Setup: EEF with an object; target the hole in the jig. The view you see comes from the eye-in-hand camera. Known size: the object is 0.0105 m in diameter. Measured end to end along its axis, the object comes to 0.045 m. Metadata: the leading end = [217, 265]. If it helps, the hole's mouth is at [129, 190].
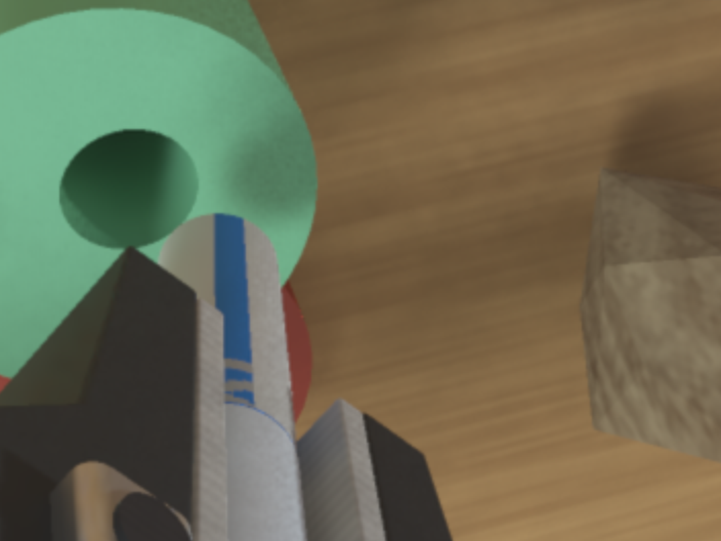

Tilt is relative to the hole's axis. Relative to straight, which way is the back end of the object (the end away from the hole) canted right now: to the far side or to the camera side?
Camera side
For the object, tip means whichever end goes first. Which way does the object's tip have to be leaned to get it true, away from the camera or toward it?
Toward
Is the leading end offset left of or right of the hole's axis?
Right
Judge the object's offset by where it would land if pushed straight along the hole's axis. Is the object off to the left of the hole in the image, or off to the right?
It's off to the right.
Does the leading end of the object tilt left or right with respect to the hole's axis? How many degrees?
Right, 8°
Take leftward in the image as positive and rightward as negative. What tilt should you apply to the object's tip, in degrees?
8°
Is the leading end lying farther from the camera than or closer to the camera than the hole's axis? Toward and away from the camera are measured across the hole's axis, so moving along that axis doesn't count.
Farther
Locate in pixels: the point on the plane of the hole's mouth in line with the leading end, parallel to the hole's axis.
[199, 202]
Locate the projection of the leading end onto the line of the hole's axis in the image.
[142, 253]
